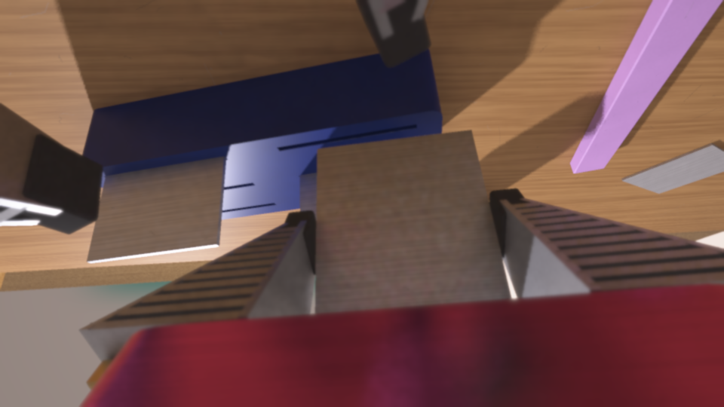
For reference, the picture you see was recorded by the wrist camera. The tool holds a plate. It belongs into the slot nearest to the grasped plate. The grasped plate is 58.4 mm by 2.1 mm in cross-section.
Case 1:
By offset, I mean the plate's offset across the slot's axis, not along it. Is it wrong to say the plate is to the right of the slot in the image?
No
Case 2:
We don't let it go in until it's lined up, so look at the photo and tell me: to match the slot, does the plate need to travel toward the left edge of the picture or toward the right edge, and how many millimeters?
Toward the left edge, 18.6 mm
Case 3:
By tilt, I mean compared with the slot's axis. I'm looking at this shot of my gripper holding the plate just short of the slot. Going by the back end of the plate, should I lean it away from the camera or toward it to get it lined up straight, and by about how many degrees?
Away from the camera, 5.3°
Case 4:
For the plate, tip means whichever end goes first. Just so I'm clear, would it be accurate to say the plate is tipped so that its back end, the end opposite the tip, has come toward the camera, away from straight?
Yes
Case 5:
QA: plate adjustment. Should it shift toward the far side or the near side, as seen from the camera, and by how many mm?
Far side, 10.0 mm
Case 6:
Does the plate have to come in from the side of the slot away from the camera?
No
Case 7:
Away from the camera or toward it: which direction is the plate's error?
Toward the camera.
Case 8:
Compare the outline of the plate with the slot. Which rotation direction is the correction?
Counterclockwise
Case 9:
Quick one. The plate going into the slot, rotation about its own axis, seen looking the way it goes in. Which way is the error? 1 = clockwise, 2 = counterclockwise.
1
